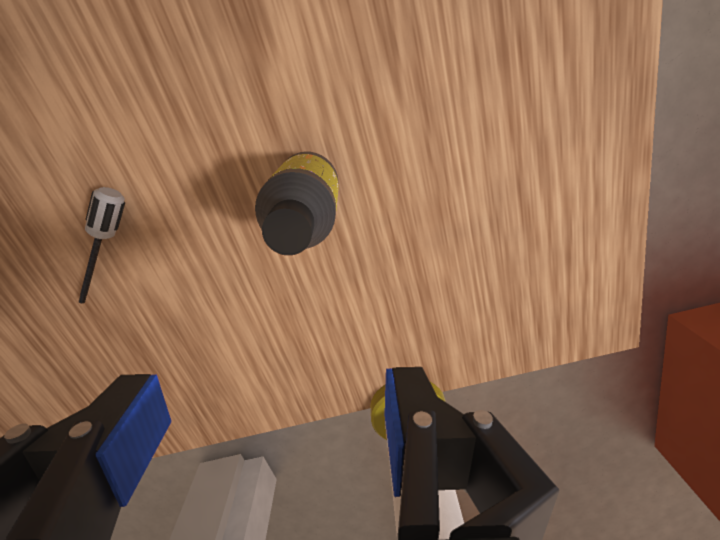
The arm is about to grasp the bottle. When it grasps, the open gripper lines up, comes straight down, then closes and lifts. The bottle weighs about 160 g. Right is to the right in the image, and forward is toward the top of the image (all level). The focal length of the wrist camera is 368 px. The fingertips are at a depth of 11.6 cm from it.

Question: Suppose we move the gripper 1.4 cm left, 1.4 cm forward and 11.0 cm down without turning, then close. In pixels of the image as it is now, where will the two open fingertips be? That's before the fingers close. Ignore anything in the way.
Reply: (221, 235) and (343, 233)

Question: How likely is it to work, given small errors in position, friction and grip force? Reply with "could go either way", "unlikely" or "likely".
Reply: could go either way

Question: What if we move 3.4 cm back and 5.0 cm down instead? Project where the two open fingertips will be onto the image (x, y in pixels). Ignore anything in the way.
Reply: (228, 373) and (373, 369)

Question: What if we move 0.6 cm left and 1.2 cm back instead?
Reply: (154, 426) and (365, 420)

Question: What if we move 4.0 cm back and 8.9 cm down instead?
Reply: (249, 335) and (369, 332)

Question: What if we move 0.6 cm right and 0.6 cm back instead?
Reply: (187, 412) and (401, 405)
